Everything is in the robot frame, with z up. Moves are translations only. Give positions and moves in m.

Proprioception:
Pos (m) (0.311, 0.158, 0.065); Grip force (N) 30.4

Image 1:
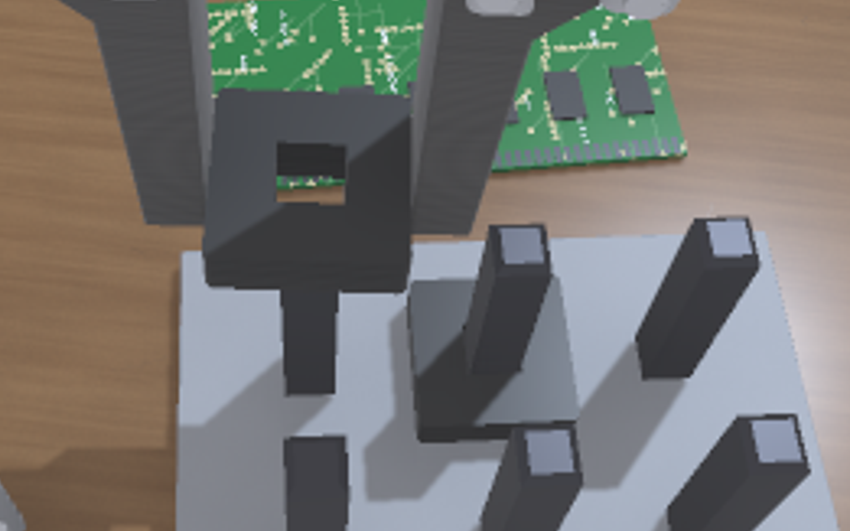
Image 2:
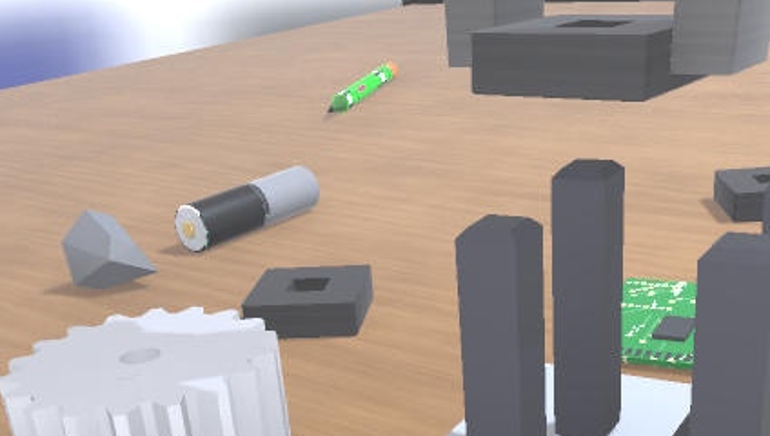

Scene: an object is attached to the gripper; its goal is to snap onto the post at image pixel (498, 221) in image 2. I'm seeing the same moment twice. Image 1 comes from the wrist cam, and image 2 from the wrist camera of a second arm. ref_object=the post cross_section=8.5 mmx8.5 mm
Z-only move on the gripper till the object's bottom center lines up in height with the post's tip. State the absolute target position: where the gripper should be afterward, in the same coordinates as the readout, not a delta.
(0.311, 0.158, 0.054)
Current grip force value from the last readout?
30.4 N
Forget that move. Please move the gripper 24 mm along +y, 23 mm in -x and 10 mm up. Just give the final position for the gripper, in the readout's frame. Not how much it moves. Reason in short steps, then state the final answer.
Now at (0.311, 0.158, 0.065)
Move by (-0.023, 0.024, 0.010)
x: 0.311 - 0.023 = 0.288
y: 0.158 + 0.024 = 0.182
z: 0.065 + 0.010 = 0.075
Answer: (0.288, 0.182, 0.075)
